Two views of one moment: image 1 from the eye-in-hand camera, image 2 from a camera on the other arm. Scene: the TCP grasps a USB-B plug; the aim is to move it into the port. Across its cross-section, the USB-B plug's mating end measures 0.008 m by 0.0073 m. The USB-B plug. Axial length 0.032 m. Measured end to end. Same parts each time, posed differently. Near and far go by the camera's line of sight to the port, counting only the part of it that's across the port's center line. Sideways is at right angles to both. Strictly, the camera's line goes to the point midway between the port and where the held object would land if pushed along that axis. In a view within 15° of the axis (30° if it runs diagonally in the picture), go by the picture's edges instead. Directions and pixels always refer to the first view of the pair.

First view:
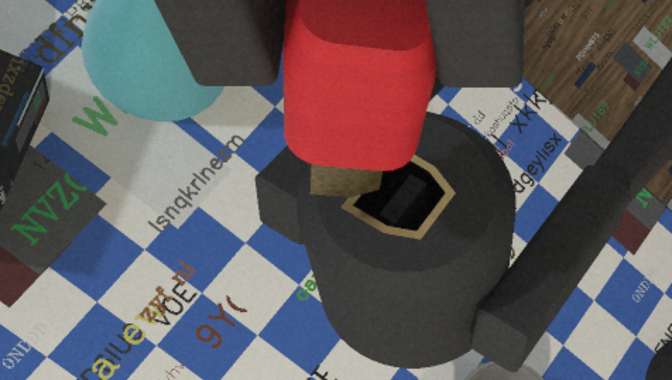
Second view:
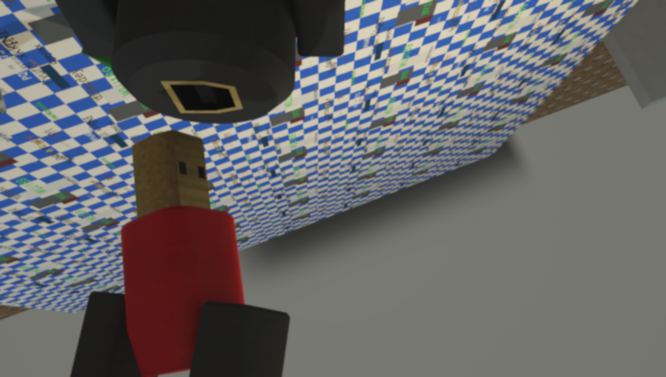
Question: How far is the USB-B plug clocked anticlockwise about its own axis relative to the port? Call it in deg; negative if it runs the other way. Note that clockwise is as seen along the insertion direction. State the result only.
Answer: 33.1
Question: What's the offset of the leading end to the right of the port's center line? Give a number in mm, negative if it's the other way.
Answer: -6
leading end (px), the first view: (345, 164)
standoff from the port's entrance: 6 mm

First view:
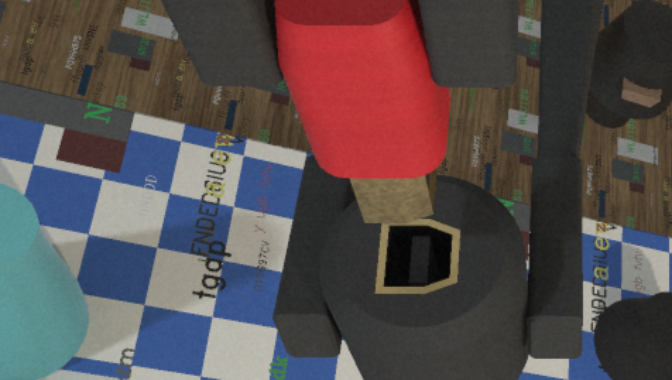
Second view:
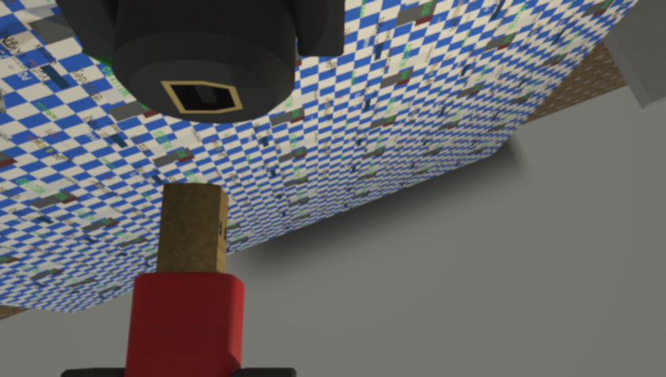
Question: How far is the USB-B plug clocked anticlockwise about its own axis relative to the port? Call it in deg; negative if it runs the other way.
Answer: 0.0
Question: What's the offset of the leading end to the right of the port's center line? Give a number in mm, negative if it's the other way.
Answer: 0
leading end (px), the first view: (402, 193)
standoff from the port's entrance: 14 mm

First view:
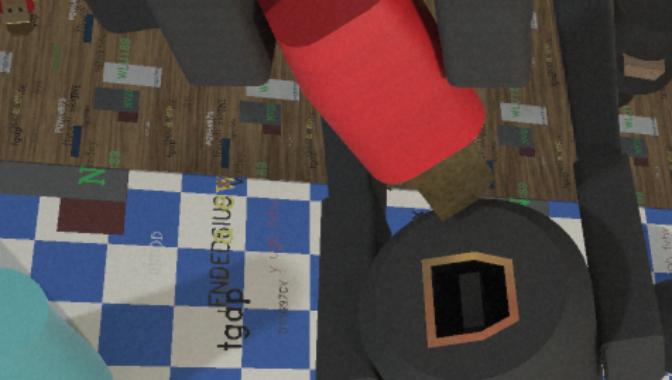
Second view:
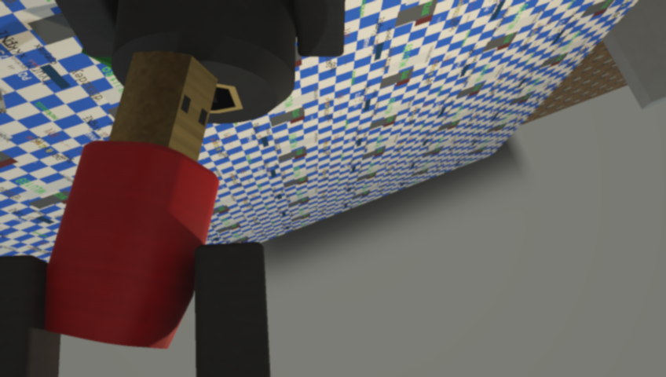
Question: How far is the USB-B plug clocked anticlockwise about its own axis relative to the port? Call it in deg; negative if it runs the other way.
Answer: 20.2
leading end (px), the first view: (457, 178)
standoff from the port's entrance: 2 mm

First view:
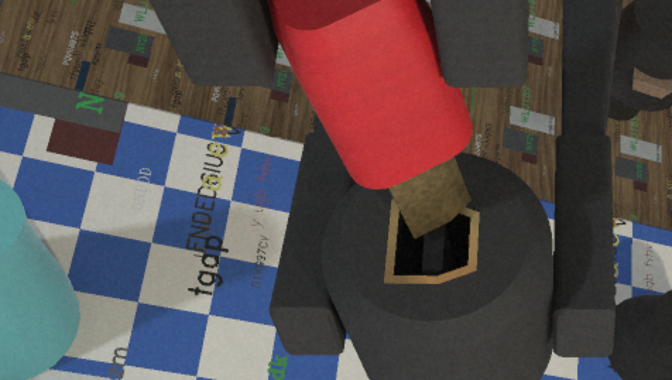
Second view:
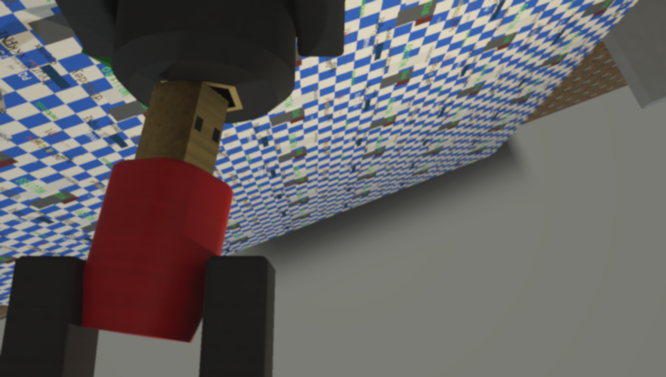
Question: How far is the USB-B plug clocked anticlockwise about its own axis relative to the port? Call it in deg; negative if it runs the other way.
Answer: 27.3
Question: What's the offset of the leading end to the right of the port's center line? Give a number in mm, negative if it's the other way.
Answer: 1
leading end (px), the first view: (431, 198)
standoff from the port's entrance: 1 mm

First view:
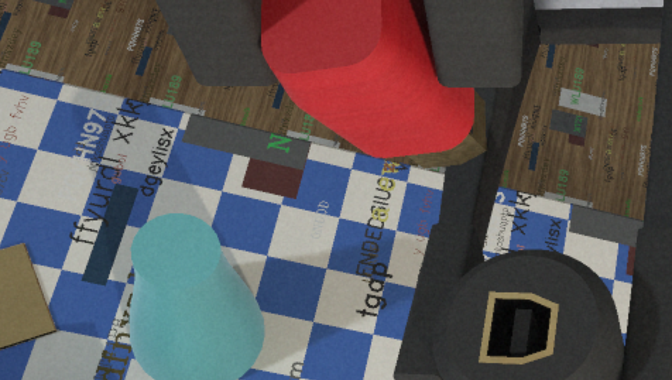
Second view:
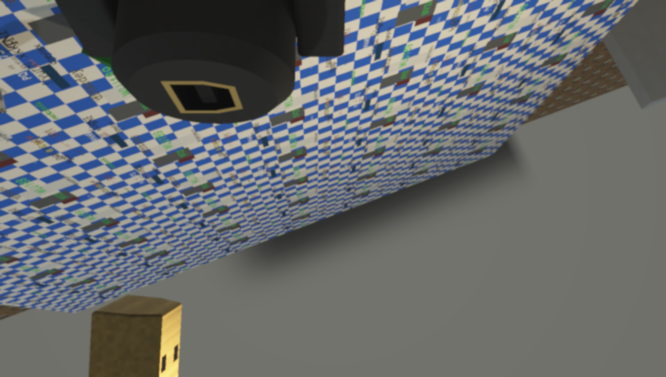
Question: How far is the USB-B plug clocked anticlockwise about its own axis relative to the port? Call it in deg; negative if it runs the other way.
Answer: 5.0
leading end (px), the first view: (454, 130)
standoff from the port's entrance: 30 mm

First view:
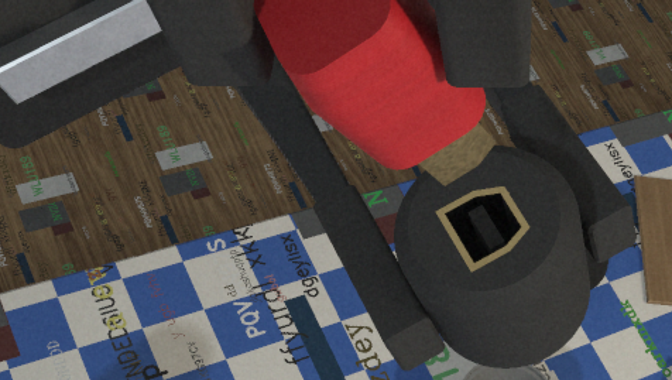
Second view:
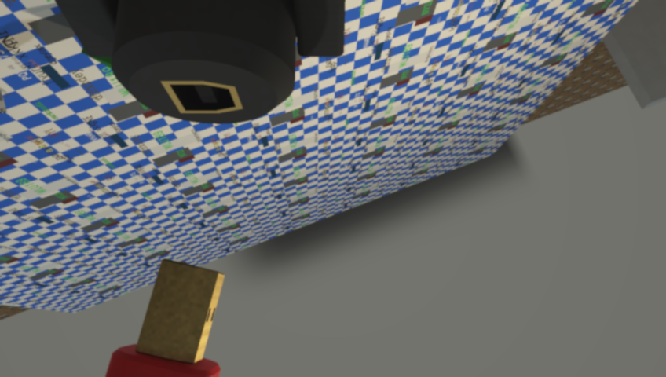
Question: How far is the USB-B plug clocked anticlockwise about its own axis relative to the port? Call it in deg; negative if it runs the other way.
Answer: -3.3
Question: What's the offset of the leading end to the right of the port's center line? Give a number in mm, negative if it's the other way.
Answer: 0
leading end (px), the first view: (457, 140)
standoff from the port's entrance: 24 mm
